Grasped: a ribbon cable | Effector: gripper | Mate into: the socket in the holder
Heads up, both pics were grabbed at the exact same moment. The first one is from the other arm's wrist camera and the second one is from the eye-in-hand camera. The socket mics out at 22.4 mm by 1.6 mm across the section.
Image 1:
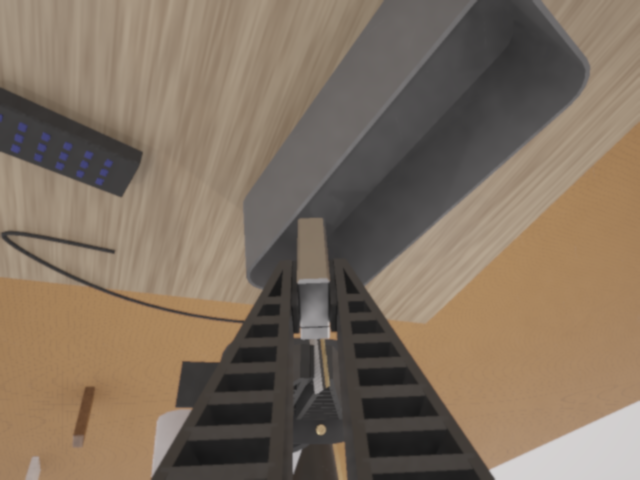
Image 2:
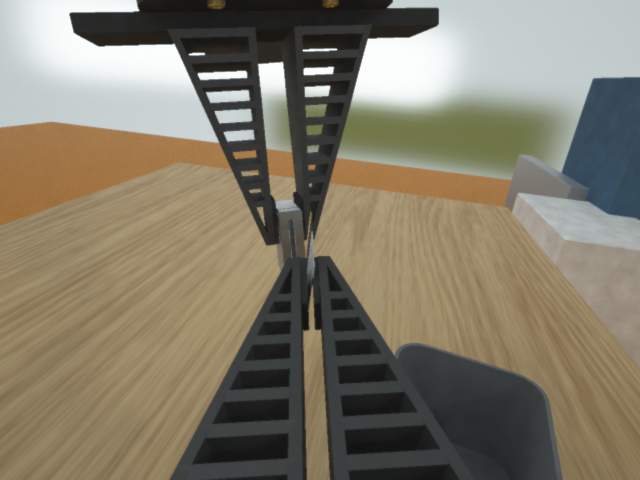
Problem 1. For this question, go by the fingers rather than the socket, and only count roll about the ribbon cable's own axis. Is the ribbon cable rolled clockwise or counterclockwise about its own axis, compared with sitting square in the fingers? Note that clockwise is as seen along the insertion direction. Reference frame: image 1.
Clockwise
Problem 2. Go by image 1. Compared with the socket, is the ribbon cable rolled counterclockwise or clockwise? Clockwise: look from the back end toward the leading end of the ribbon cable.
Clockwise
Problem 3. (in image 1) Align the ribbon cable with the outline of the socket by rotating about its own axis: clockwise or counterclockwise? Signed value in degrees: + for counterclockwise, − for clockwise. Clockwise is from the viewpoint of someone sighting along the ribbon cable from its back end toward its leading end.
6.8
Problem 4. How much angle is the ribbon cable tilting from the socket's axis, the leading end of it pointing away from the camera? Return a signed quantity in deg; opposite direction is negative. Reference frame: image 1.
-24.8
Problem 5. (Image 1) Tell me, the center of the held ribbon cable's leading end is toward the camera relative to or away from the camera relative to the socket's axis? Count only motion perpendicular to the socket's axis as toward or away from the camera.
Toward
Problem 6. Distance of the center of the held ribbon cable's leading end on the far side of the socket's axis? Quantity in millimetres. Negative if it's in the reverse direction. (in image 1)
-8
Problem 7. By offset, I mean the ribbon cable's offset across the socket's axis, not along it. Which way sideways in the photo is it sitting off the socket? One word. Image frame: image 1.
right
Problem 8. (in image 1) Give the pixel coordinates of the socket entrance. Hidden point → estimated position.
(314, 302)
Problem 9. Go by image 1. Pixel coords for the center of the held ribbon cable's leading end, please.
(325, 352)
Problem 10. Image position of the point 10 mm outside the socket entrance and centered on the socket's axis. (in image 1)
(314, 322)
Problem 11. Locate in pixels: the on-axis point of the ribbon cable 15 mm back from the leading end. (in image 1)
(317, 360)
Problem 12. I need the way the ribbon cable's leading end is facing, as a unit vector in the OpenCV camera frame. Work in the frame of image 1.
[0.19, -0.45, -0.87]
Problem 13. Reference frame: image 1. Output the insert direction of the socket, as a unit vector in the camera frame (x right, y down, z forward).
[-0.01, -0.79, -0.62]
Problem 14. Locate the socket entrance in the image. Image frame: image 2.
(293, 248)
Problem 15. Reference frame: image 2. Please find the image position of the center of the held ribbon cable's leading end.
(308, 236)
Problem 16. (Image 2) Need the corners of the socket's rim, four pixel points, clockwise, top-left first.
(288, 220), (293, 219), (298, 275), (294, 276)
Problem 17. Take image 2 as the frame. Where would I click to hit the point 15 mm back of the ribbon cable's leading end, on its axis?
(309, 268)
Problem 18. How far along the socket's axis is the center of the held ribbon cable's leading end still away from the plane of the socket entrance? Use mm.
16 mm
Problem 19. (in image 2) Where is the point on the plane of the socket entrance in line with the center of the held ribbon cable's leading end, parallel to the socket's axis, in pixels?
(300, 226)
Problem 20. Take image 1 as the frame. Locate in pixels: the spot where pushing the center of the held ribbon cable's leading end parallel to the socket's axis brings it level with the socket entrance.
(325, 321)
